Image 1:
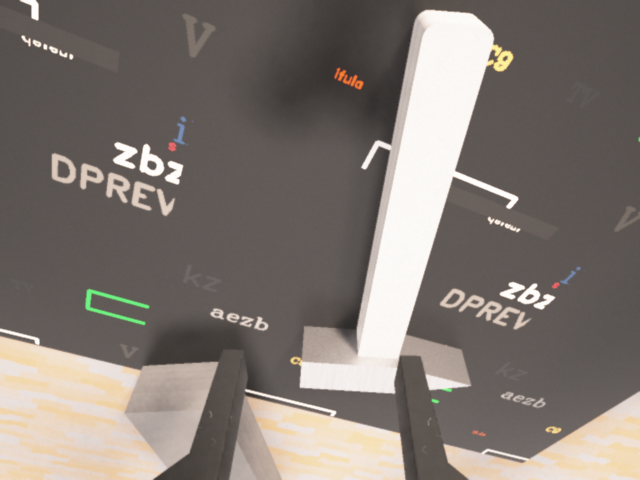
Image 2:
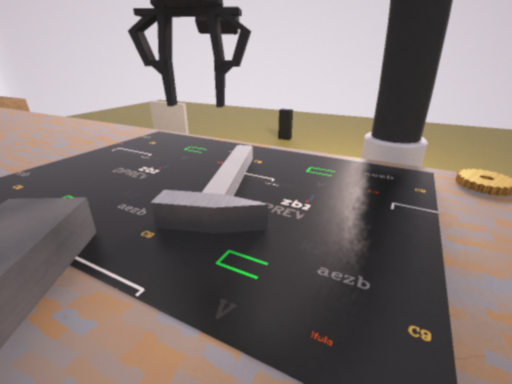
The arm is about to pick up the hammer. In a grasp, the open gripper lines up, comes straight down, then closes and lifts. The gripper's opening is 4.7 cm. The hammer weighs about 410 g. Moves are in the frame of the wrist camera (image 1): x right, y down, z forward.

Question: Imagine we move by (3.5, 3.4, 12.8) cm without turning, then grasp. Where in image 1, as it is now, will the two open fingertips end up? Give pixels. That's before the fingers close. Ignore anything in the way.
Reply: (338, 359) and (416, 362)

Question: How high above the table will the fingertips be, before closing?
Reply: 0.7 cm

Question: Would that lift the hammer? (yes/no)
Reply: no

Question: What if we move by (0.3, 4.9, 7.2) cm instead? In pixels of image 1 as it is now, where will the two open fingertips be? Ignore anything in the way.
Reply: (278, 424) and (376, 427)

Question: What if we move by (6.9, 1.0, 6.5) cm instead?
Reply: (418, 346) and (520, 349)
